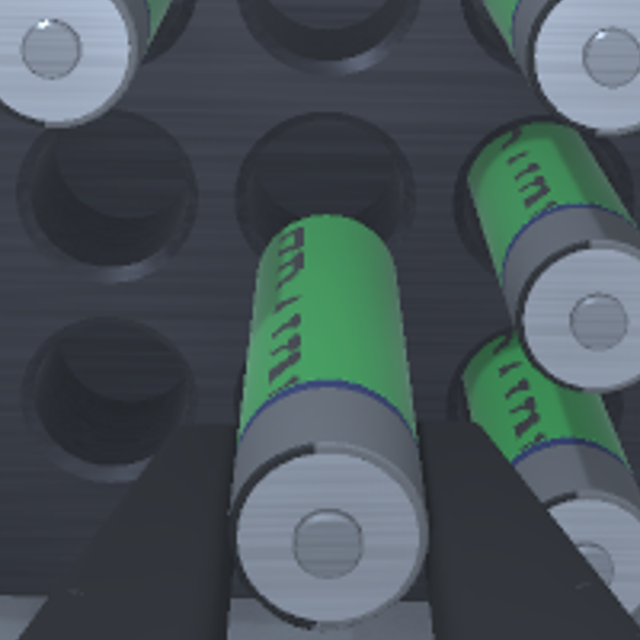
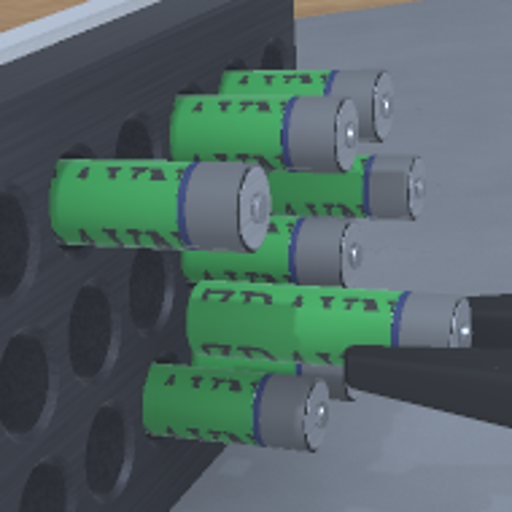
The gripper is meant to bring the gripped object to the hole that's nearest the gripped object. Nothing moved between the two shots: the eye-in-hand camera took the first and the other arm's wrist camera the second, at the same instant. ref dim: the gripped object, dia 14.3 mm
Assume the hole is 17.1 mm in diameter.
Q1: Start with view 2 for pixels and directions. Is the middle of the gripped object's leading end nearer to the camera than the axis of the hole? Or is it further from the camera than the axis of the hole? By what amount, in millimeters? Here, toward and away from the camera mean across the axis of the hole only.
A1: further, 2.2 mm
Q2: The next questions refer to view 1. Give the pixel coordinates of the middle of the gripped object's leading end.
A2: (326, 280)
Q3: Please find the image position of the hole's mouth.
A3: (325, 199)
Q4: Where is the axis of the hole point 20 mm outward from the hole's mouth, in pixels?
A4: (326, 265)
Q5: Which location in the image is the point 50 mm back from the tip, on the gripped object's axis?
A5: (328, 538)
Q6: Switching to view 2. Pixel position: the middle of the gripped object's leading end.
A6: (200, 317)
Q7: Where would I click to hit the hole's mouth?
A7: (152, 287)
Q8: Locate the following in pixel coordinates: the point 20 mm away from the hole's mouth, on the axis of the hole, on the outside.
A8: (249, 293)
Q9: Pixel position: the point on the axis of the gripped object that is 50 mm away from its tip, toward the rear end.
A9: (461, 335)
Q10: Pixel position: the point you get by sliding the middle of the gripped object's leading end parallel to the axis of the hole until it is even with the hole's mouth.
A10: (155, 314)
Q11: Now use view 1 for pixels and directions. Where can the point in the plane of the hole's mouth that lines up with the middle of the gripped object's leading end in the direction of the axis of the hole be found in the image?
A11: (326, 248)
